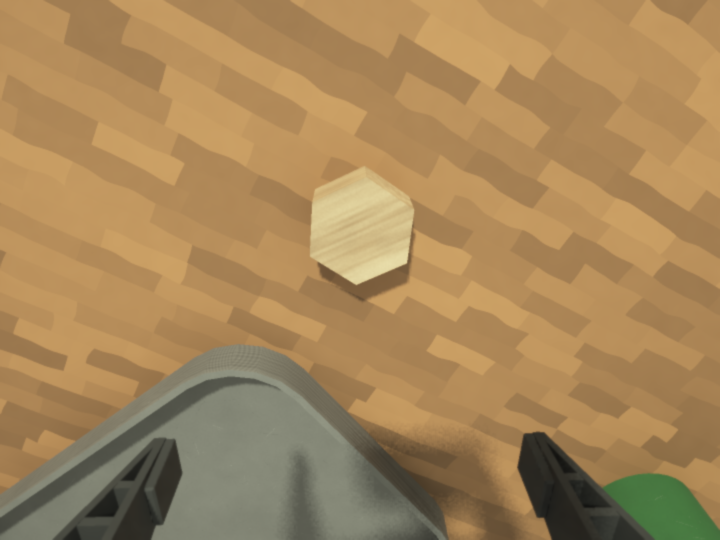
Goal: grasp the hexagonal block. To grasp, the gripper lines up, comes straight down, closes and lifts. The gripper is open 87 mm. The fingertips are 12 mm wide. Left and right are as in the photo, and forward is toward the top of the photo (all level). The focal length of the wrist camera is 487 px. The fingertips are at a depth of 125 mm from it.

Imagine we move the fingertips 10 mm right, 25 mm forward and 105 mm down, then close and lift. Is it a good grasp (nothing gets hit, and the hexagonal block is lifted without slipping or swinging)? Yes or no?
Yes
